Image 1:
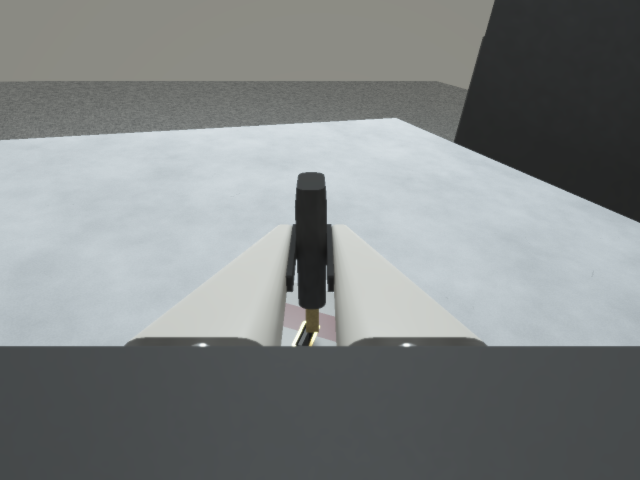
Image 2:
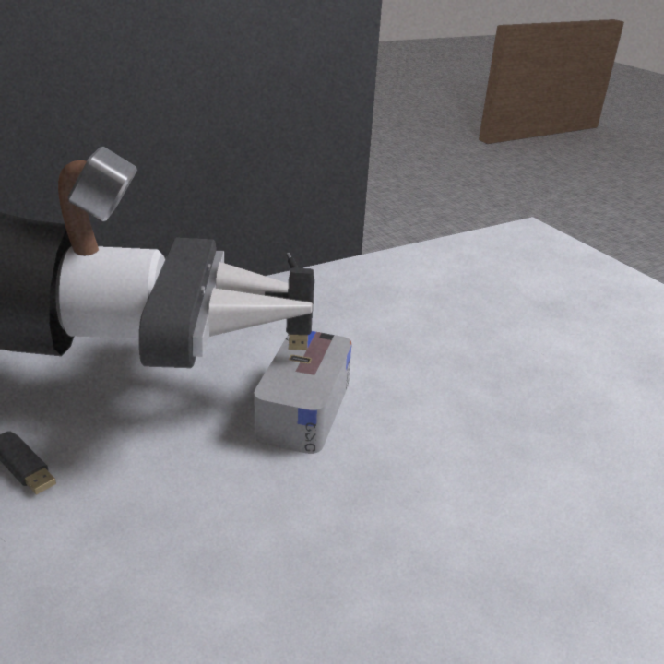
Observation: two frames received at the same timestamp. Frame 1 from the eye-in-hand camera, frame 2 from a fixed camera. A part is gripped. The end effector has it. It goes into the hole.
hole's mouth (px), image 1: [306, 335]
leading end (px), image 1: [312, 321]
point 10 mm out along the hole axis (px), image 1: [308, 315]
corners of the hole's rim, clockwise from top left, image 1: [305, 322], [317, 325], [307, 349], [294, 345]
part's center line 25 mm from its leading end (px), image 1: [312, 263]
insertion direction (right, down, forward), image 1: [-0.08, 0.84, 0.53]
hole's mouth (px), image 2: [300, 359]
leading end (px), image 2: [297, 348]
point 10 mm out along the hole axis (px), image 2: [300, 346]
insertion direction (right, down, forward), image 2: [-0.05, 0.84, 0.53]
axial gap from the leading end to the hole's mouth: 9.4 mm
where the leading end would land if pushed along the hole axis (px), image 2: [297, 360]
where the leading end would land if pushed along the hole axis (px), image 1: [310, 339]

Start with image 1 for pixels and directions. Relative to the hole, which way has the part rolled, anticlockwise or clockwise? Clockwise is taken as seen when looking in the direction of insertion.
anticlockwise

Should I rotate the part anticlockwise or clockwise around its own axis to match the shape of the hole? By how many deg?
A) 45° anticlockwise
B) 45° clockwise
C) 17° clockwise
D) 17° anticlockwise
C

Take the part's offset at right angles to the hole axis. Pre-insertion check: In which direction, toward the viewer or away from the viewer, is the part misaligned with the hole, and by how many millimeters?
Toward the viewer, 1.7 mm

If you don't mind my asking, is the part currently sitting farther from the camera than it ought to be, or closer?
closer

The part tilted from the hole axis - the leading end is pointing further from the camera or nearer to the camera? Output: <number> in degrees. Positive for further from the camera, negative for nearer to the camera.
-1

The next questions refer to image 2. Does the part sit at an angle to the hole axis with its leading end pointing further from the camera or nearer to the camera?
nearer

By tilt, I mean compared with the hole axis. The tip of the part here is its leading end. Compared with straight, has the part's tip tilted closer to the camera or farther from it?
Closer to the camera.
